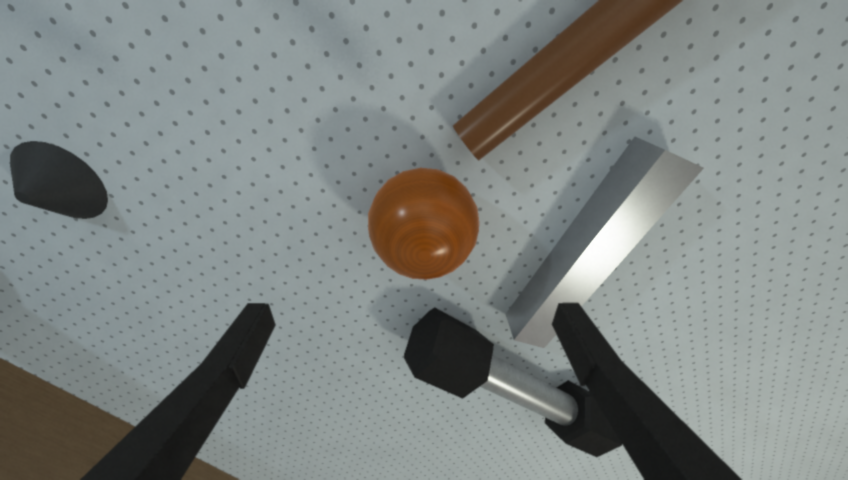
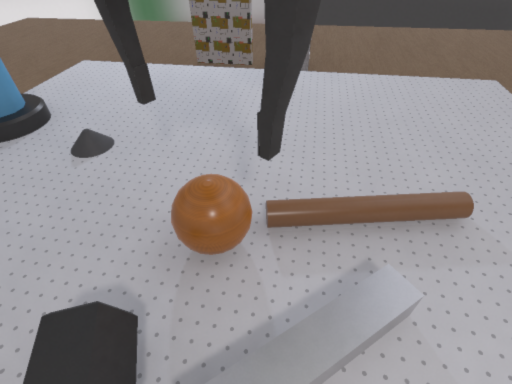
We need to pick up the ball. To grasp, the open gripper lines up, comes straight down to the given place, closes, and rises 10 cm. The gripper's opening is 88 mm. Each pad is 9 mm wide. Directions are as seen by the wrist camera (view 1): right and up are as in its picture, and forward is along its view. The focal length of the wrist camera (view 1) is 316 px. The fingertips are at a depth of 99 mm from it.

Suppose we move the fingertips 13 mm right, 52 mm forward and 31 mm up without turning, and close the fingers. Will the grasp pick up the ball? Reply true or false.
true
